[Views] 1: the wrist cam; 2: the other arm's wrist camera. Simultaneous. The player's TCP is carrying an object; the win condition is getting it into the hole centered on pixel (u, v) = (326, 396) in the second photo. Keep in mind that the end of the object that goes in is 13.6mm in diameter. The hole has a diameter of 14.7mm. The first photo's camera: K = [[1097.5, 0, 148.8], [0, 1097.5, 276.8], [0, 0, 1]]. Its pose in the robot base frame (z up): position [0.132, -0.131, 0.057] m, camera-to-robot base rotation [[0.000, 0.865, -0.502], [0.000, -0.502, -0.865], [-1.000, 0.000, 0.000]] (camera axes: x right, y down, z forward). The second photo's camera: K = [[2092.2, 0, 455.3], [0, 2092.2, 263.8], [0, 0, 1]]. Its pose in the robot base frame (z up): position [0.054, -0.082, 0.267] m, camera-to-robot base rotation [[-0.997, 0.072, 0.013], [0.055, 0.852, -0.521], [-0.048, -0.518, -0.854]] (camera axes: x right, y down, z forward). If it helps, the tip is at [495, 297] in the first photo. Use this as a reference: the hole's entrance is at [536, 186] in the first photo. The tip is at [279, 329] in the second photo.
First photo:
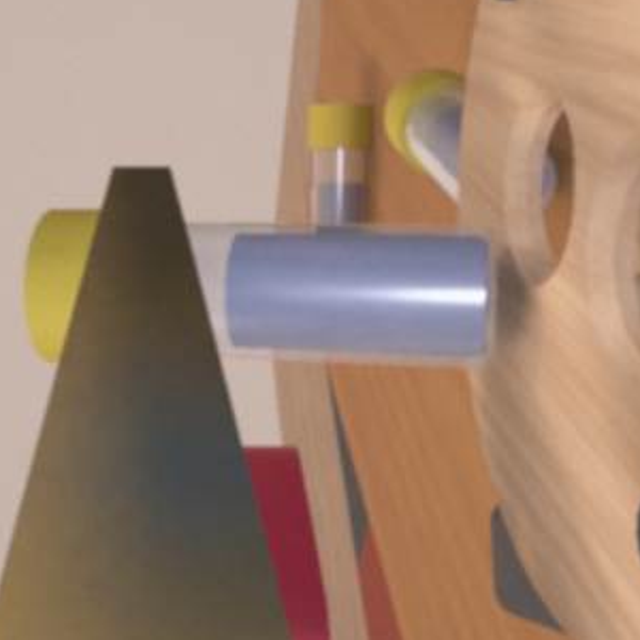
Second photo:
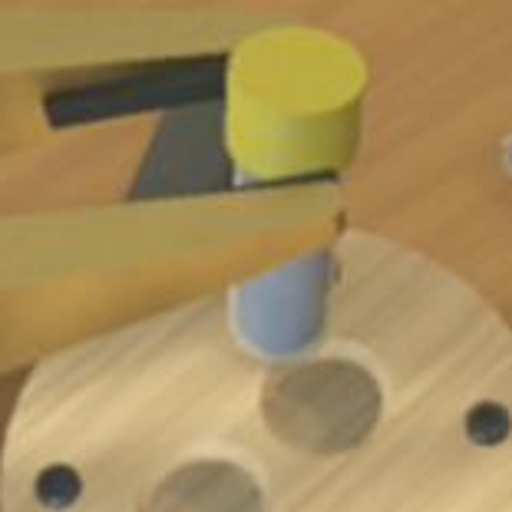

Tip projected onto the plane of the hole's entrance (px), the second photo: [281, 336]
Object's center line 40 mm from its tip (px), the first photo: [95, 286]
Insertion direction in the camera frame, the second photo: [0.05, 0.52, 0.85]
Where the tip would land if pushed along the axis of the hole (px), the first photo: [516, 297]

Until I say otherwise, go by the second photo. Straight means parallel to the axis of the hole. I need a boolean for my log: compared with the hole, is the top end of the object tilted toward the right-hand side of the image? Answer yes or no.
yes

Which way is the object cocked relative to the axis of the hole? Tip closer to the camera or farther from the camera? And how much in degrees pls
Closer, 12°

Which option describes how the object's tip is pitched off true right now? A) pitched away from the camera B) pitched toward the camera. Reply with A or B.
B
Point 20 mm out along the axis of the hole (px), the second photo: [310, 321]
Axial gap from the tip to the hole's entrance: 1.9 mm
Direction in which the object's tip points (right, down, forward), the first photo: [0.96, 0.02, -0.29]

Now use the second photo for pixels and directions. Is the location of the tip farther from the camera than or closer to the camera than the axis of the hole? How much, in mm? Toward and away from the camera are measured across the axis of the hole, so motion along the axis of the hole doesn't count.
Farther, 10.5 mm

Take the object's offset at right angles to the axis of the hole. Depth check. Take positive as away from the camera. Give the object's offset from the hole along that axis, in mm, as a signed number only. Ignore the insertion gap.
+10.5
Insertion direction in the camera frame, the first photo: [1.00, 0.00, 0.00]
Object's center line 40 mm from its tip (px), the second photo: [295, 99]
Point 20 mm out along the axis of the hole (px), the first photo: [312, 186]
